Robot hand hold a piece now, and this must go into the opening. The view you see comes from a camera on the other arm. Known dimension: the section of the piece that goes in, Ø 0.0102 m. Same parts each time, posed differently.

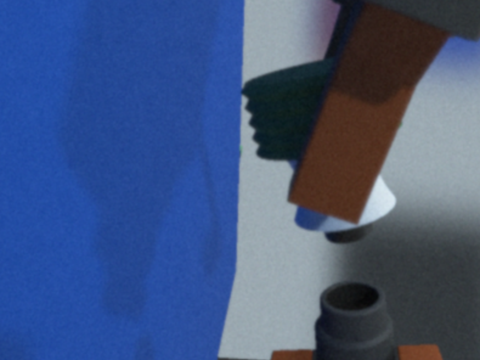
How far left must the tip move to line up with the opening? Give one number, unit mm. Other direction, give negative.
0.1
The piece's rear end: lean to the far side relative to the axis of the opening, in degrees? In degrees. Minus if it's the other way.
0
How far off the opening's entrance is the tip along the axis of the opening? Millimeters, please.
17.3 mm

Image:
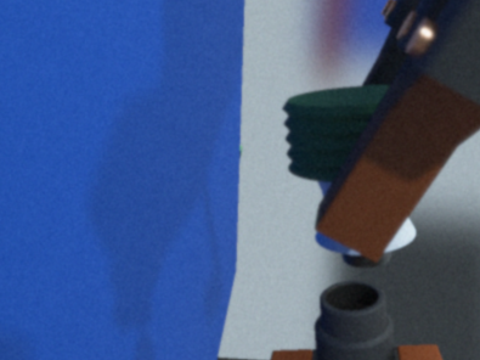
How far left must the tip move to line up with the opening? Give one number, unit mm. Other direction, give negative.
3.3
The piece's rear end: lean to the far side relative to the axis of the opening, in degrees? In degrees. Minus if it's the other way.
2
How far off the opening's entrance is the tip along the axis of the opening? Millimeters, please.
11.3 mm

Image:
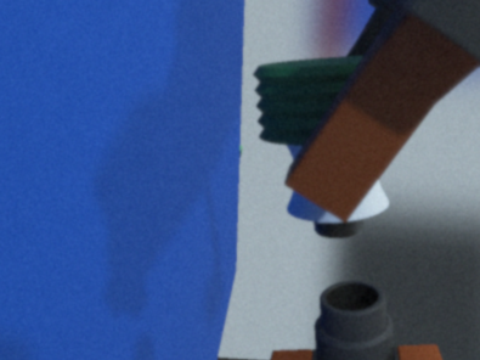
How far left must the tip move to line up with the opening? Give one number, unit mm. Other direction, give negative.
-2.0
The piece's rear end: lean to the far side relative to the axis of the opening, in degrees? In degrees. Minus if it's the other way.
3
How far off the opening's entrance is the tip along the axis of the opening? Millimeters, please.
17.8 mm

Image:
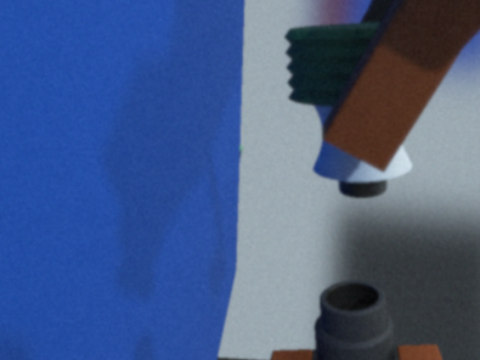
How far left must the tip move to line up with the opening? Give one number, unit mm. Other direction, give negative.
3.1
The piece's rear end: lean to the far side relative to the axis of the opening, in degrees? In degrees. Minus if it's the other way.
0
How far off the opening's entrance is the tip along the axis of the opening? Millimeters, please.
23.8 mm

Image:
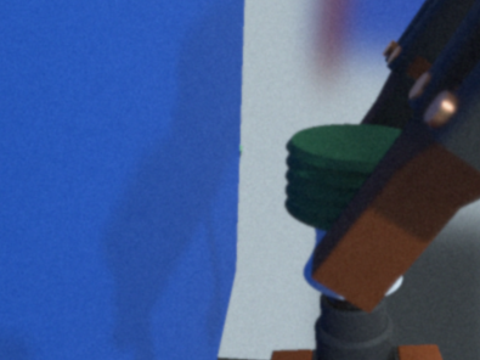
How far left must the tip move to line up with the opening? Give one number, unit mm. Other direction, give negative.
-0.2
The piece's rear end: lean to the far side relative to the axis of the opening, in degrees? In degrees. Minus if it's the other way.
-1
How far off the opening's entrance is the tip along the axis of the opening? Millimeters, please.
2.8 mm

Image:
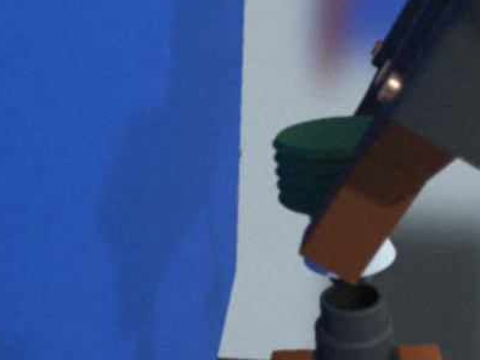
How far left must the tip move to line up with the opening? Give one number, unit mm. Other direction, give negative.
-0.2
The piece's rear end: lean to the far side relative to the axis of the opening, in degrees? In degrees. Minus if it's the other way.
-1
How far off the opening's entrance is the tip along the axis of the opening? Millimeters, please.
2.8 mm

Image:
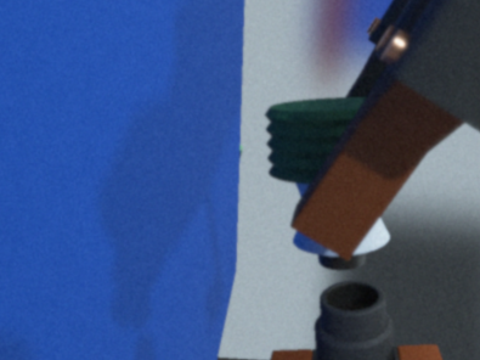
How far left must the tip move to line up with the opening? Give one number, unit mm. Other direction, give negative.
-1.8
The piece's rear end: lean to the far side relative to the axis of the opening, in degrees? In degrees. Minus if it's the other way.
5
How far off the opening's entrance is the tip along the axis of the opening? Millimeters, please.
8.9 mm

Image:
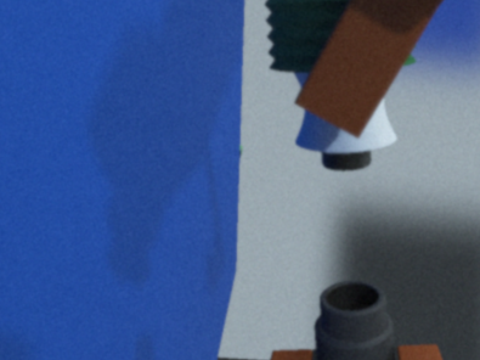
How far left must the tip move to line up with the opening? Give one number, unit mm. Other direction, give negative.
0.0
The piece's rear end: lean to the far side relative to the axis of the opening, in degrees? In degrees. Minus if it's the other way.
0
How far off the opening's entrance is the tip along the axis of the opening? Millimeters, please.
30.0 mm
